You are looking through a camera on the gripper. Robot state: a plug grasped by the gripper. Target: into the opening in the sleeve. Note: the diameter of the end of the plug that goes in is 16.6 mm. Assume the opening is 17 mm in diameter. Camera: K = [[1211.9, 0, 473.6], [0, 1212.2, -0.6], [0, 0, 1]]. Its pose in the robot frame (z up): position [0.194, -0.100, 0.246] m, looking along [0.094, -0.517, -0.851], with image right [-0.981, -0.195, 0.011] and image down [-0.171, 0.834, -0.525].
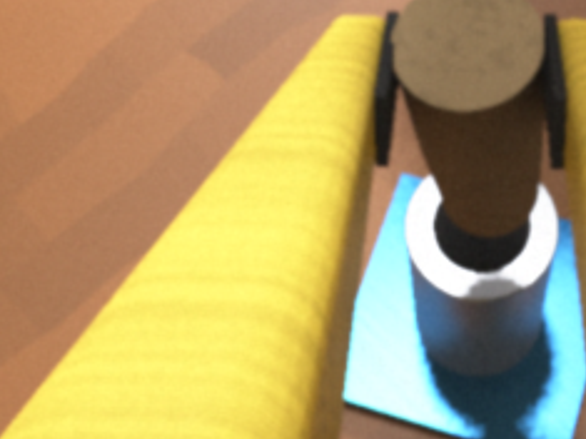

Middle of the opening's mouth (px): (481, 225)
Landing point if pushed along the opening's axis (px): (485, 268)
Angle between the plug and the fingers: 57°
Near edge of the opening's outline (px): (479, 274)
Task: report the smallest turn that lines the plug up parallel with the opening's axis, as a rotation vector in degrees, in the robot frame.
[0, -5, 0]
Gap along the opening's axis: 33 mm
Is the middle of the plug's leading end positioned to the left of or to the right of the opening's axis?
Right
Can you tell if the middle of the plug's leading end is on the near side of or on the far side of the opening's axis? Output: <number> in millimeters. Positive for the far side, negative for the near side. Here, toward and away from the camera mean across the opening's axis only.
-7
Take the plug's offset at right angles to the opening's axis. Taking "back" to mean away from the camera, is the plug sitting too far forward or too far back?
too far forward
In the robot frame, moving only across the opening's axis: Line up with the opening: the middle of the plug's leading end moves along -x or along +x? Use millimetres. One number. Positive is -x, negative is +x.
-2
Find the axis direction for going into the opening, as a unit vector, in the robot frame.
[0.00, 0.00, -1.00]
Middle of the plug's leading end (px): (490, 189)
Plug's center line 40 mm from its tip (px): (467, 47)
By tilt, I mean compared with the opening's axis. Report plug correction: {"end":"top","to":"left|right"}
{"end":"top","to":"right"}
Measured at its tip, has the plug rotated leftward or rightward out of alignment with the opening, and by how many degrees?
Rightward, 5°
